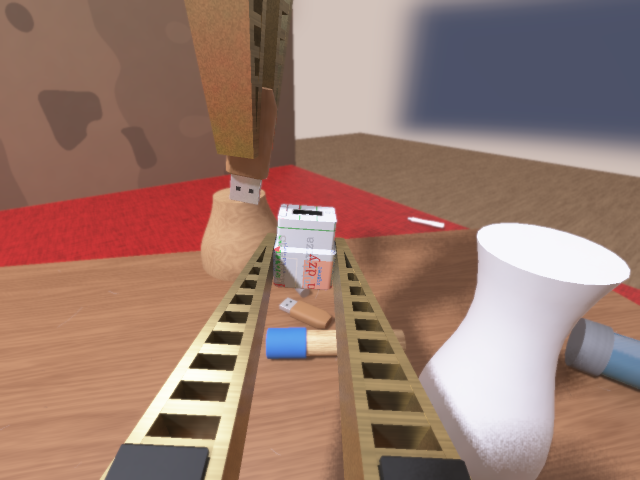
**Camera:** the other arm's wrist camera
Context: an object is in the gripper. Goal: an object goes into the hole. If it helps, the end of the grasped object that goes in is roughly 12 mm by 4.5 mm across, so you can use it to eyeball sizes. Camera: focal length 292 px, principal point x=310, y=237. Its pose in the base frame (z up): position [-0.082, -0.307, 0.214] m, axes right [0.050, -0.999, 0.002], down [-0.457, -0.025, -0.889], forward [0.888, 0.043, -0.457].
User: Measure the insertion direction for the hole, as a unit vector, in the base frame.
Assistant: [0.00, 0.07, -1.00]

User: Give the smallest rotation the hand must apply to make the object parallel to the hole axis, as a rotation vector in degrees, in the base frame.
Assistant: [-8, 3, 0]

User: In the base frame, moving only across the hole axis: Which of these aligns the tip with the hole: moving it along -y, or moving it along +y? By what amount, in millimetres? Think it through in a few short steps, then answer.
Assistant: Move right ≈ 26.9 mm, along [0.15, -0.99, -0.07]
Move to the far side ≈ -3.3 mm, along [0.99, 0.15, 0.01]
y: 26.9 × -0.99 + -3.3 × 0.15 = -27.1 mm
=> 27.1 mm -y

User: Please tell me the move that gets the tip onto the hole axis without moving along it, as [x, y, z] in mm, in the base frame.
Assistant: [0.6, -27.1, -1.8]

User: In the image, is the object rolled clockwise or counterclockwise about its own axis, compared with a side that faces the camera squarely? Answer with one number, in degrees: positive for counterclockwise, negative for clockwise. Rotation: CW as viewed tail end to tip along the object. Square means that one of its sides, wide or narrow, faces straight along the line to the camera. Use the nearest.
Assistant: -10

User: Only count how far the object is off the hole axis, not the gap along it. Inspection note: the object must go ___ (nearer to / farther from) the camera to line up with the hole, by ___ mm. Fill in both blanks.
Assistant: Nearer to, 3.3 mm

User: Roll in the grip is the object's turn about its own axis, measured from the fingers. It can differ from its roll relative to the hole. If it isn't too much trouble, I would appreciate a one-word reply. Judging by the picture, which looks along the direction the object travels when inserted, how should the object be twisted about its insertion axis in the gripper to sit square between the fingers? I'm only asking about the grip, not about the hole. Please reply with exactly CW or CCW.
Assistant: CW

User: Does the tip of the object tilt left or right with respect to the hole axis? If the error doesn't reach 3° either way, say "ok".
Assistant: Left

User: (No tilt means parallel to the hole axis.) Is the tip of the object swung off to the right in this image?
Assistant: No.
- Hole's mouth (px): x=307, y=212
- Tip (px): x=244, y=200
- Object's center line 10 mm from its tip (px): x=246, y=178
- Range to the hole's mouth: 12.7 cm
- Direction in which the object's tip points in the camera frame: [-0.20, 0.84, 0.50]
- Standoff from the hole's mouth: 3.5 mm
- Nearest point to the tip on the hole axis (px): x=308, y=205
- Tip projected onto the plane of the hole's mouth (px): x=244, y=208
